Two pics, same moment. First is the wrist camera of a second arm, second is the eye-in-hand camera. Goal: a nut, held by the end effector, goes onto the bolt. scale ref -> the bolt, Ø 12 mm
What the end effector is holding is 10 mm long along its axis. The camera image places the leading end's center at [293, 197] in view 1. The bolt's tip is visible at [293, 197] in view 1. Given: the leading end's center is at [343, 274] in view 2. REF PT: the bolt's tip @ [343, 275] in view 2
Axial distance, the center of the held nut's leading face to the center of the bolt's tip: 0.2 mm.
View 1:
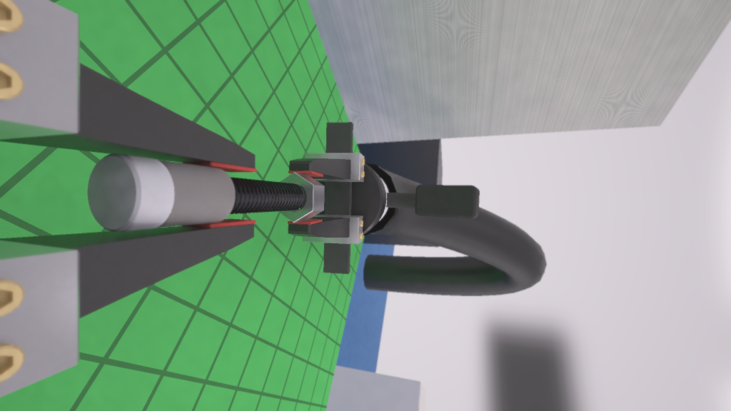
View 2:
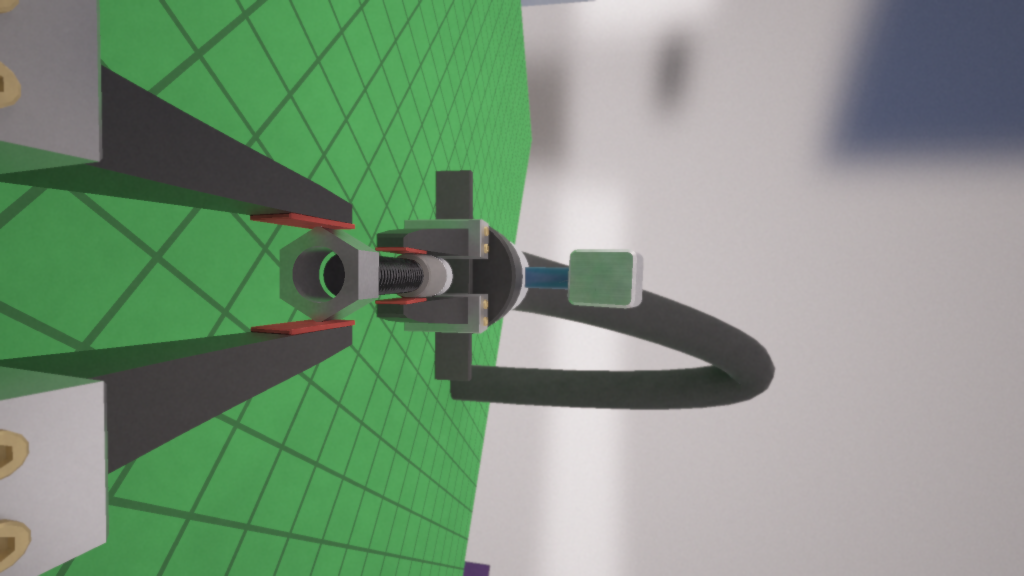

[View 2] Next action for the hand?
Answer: It's lined up and straight, so slide it straight on.
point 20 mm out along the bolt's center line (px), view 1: [316, 197]
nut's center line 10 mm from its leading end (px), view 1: [305, 197]
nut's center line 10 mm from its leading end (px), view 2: [318, 274]
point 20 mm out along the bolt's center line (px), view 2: [289, 274]
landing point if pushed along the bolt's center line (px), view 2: [343, 274]
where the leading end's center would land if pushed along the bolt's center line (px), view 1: [293, 197]
